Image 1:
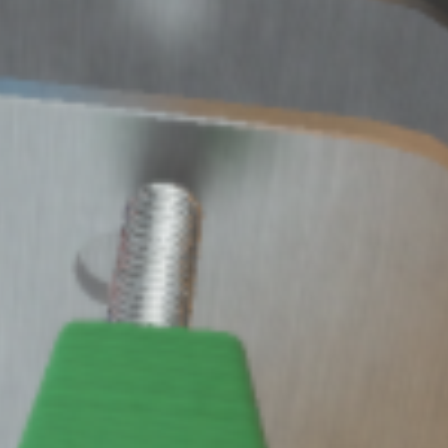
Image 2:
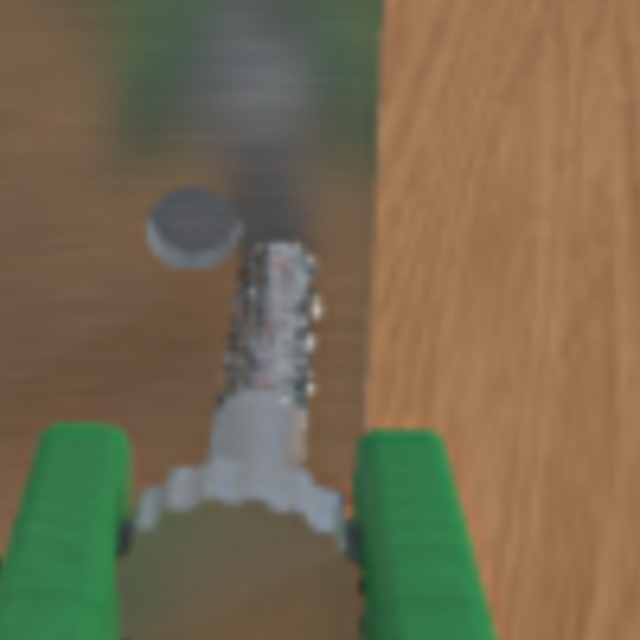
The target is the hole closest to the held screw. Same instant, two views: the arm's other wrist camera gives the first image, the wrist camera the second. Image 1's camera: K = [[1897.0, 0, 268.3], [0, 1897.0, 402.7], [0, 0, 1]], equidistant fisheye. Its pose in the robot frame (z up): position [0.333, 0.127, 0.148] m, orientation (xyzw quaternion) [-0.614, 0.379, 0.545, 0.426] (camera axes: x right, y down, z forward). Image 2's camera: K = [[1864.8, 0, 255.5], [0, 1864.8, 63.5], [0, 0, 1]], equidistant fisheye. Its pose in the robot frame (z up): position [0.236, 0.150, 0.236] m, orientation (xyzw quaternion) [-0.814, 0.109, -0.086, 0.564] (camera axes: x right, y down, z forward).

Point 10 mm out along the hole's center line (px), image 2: [189, 274]
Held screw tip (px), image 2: [278, 276]
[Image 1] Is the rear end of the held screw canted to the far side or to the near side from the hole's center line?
Far side
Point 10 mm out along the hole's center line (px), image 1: [109, 325]
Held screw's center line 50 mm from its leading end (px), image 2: [240, 574]
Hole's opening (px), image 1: [119, 270]
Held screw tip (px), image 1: [163, 214]
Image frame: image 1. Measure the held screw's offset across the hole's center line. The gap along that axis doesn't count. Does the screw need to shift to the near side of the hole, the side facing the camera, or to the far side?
far
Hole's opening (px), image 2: [193, 228]
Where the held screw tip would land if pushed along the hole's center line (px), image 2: [278, 266]
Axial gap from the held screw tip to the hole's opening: 2.3 mm
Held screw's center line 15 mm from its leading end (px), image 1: [149, 306]
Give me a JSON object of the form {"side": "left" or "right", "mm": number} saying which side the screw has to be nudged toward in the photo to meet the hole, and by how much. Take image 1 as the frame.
{"side": "left", "mm": 3.4}
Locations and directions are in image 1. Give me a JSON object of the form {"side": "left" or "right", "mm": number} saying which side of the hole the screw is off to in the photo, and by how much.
{"side": "right", "mm": 3.4}
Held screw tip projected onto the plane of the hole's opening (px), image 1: [165, 202]
